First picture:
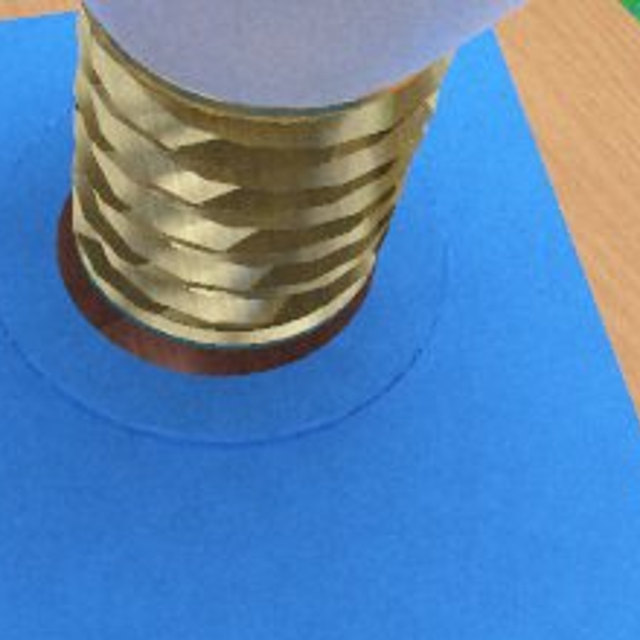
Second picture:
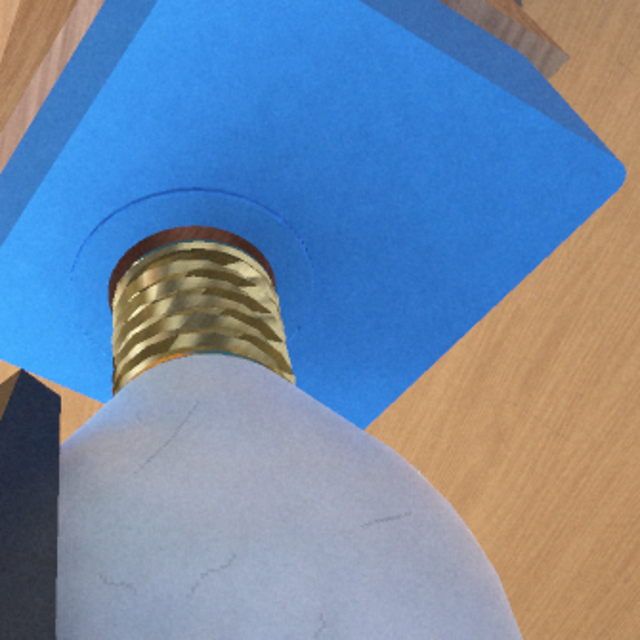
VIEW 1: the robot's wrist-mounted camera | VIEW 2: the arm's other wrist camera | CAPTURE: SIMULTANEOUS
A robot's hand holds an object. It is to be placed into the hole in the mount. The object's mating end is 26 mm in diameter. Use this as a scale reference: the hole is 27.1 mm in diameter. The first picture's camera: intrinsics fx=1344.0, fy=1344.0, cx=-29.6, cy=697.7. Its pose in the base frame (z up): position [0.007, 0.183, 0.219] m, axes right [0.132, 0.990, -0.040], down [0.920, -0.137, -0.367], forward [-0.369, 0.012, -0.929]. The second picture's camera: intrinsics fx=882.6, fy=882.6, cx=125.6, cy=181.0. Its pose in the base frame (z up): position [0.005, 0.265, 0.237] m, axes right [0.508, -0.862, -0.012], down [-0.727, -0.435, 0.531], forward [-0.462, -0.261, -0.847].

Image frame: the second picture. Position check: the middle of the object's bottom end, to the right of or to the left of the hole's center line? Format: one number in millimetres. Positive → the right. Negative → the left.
+0.4
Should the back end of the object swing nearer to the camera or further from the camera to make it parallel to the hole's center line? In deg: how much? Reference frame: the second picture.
0.0°
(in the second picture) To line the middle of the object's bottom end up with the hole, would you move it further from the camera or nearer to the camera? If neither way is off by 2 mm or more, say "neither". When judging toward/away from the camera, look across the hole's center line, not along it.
neither
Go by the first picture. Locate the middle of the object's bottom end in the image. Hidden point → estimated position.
[224, 229]
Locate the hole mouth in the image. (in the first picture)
[215, 242]
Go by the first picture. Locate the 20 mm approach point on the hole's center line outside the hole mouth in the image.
[251, 51]
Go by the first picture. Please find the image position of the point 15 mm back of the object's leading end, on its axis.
[252, 87]
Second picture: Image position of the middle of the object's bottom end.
[194, 300]
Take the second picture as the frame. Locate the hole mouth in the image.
[191, 294]
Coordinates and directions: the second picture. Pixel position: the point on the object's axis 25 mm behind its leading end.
[205, 421]
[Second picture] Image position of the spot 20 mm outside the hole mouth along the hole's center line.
[199, 385]
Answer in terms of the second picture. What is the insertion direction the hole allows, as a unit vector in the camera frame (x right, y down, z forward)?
[0.01, -0.53, 0.85]
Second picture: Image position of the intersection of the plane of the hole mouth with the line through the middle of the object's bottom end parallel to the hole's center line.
[194, 290]
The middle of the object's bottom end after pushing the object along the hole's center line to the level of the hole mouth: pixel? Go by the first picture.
[219, 251]
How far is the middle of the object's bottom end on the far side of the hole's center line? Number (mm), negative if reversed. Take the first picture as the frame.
-0.9
